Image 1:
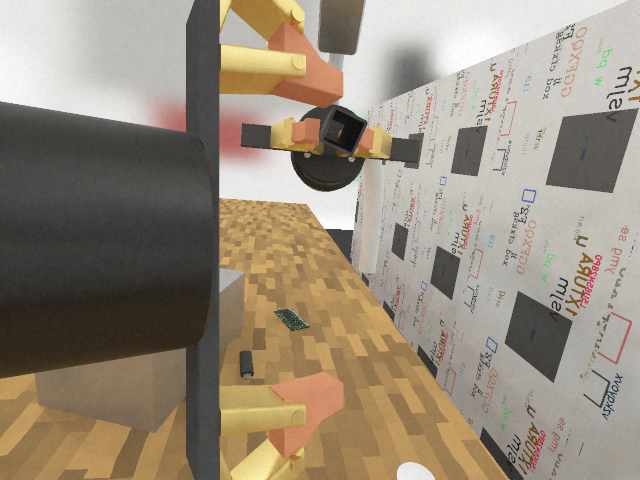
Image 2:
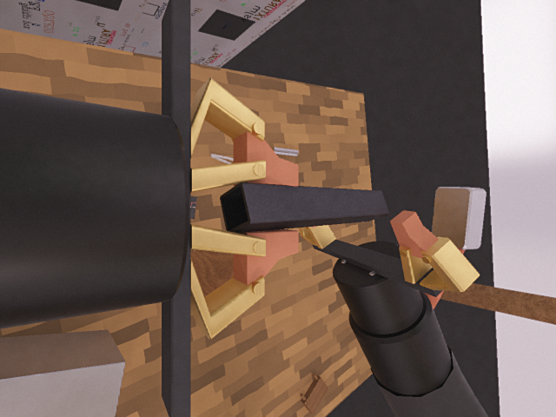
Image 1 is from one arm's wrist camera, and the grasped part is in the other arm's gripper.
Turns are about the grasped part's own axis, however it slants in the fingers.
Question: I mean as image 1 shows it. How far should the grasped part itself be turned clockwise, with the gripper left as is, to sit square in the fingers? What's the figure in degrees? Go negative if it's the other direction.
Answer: -18.8
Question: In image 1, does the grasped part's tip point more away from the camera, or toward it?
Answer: Toward
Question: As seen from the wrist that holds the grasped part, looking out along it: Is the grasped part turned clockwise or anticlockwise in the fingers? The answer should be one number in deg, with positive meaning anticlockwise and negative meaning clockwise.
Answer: 18.8
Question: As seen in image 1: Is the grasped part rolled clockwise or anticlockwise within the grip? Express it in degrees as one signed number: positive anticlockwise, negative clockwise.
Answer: -18.8
